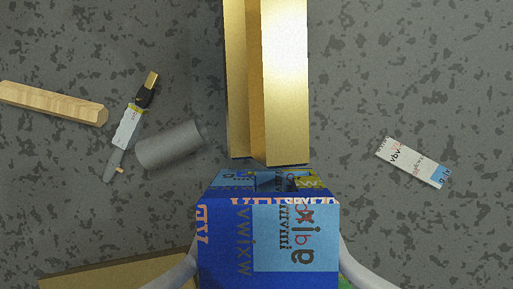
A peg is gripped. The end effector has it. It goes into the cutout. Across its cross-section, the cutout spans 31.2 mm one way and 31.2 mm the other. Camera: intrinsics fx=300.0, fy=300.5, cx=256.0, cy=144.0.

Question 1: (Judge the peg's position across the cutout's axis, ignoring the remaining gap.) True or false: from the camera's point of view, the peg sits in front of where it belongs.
True
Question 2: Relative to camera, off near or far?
Near
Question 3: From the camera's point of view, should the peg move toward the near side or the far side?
Toward the far side.
